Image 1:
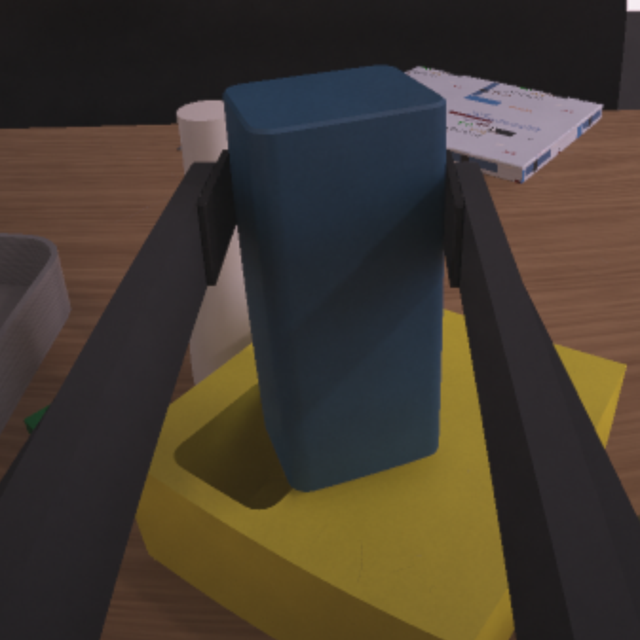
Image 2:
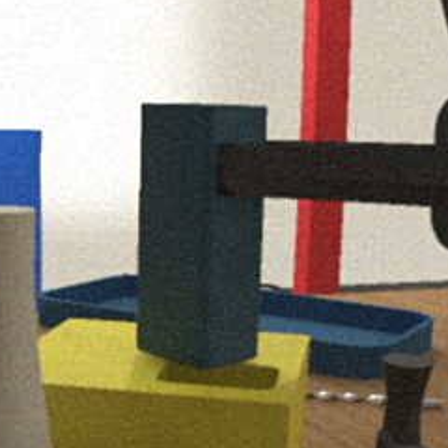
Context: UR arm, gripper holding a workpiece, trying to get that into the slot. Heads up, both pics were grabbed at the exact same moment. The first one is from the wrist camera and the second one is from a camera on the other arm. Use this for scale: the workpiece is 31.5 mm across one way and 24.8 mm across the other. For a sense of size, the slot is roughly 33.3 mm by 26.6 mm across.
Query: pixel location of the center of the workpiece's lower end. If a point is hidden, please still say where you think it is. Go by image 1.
(349, 436)

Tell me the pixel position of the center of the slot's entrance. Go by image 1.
(264, 439)

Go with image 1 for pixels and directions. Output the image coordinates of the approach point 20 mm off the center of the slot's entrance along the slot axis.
(255, 369)

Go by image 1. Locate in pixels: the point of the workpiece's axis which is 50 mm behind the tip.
(337, 228)

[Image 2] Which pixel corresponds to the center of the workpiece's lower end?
(196, 353)

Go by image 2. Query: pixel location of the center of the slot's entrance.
(219, 373)

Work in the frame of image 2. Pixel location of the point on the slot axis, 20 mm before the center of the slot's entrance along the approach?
(222, 304)

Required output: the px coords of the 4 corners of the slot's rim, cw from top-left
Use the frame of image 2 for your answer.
(171, 358), (282, 367), (273, 391), (152, 381)

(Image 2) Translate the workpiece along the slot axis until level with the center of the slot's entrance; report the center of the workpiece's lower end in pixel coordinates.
(196, 358)

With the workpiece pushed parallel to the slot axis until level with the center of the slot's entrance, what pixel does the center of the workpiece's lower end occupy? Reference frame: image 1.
(350, 442)

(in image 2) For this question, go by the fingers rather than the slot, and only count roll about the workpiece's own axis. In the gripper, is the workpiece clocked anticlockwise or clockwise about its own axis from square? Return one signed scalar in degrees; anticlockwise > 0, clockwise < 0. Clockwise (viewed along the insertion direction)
21.9

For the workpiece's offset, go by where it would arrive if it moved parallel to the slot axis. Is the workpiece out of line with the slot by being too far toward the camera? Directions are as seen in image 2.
No

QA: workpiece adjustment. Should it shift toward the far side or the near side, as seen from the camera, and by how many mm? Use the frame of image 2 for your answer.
Near side, 16 mm

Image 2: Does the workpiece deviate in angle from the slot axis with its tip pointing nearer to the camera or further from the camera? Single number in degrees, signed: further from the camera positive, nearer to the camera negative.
1.5

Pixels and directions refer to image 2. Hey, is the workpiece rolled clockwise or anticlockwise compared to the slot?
clockwise
